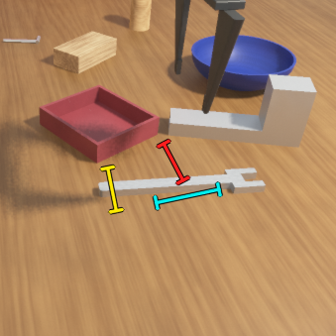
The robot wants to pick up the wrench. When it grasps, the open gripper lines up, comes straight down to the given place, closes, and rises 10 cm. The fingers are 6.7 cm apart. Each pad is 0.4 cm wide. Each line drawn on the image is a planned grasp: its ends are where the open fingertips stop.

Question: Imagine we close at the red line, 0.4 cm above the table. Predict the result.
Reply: A finger hits the wrench on the way in.
